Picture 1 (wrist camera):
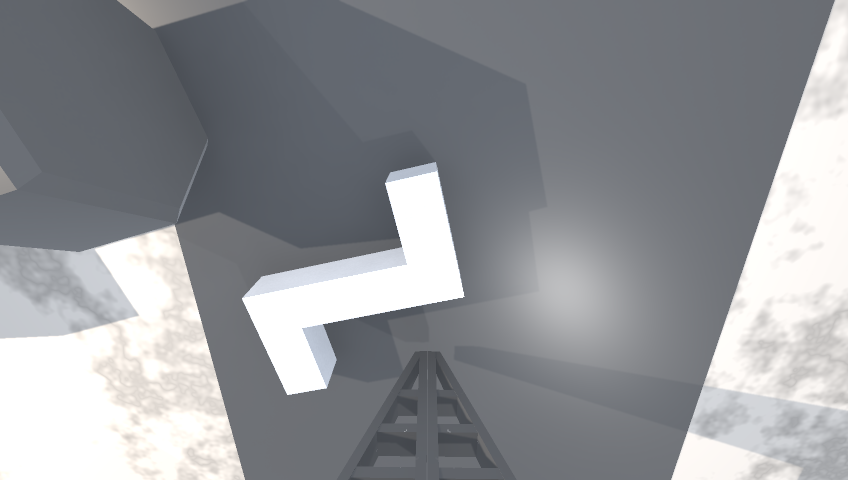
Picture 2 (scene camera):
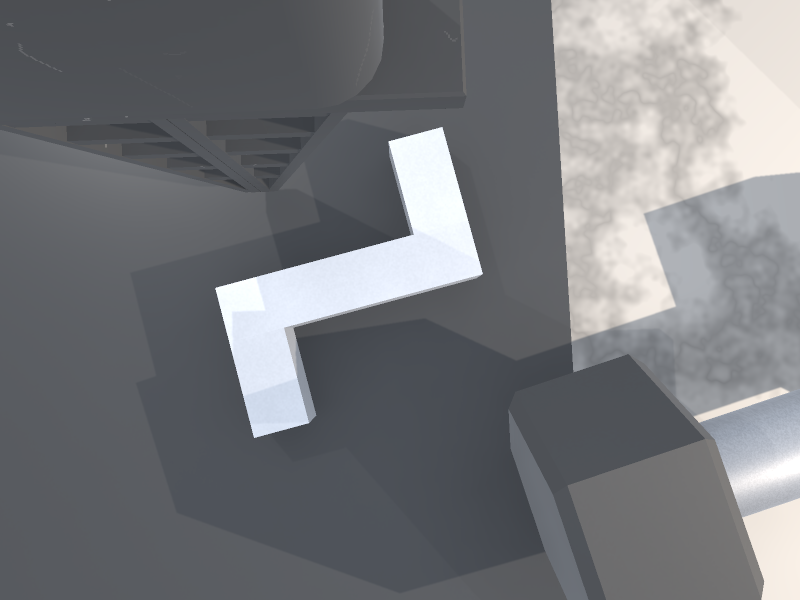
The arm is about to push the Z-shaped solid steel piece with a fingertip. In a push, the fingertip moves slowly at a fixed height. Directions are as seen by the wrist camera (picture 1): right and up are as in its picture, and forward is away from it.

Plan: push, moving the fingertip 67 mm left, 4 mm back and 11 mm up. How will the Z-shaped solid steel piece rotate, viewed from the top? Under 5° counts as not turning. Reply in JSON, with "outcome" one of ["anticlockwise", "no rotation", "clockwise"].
{"outcome": "clockwise"}
